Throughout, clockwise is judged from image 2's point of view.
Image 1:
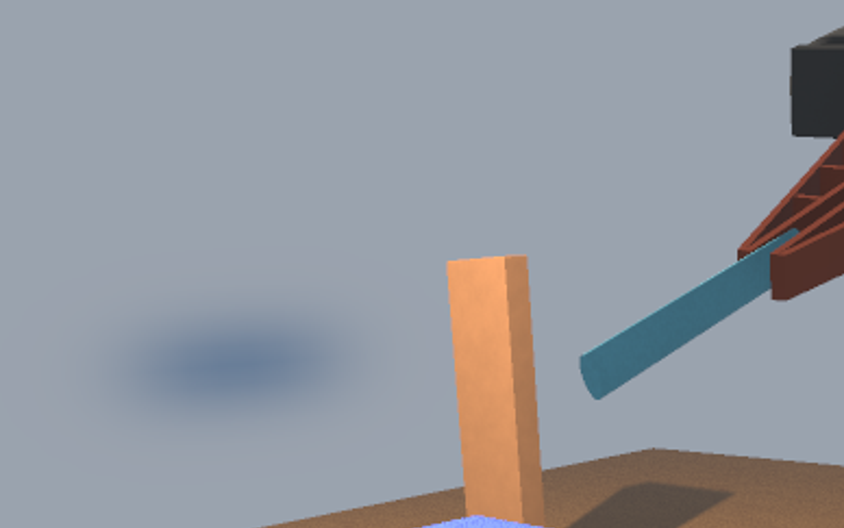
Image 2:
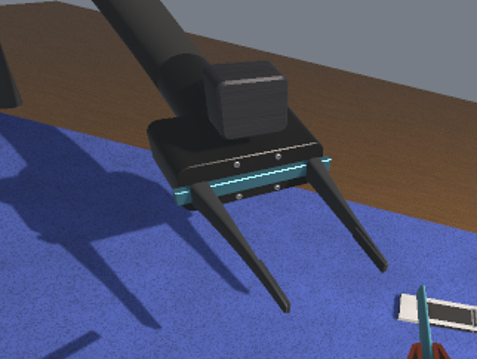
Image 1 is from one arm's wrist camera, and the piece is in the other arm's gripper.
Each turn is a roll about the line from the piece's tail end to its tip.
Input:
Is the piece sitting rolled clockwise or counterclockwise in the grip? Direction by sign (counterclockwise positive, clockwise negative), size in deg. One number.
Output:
-19
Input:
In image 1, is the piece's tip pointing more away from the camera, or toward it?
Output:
Toward
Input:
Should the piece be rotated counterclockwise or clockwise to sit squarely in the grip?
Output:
Counterclockwise
